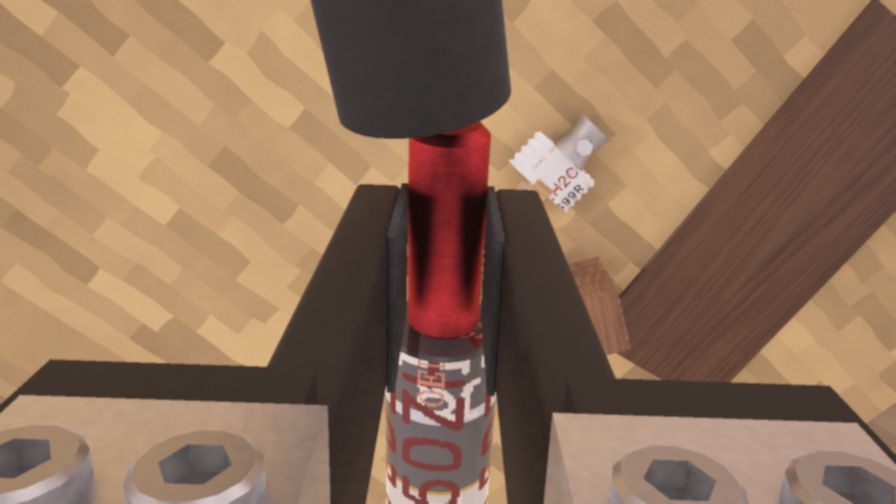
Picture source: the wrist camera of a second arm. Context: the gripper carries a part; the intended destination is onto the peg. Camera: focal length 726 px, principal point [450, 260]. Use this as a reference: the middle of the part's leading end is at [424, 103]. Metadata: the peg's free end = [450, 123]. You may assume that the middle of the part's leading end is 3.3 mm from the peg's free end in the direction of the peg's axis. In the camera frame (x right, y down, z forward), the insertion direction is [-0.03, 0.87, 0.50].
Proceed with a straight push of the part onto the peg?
Not yet. Tilt the part's tail end 10 deg right and 3 deg to the far side, pivoting on its leading end. Shift the part 3.6 mm right and 1.7 mm to the far side. Then push it straight on.

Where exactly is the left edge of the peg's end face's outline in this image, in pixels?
[418, 122]

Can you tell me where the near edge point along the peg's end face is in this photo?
[450, 134]

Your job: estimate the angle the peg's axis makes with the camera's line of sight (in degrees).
71 deg

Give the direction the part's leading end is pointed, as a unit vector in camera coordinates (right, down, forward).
[0.14, 0.83, 0.53]

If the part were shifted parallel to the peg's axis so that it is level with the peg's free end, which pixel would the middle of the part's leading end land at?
[424, 126]

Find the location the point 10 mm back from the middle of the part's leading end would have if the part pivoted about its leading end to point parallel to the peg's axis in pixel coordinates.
[426, 28]
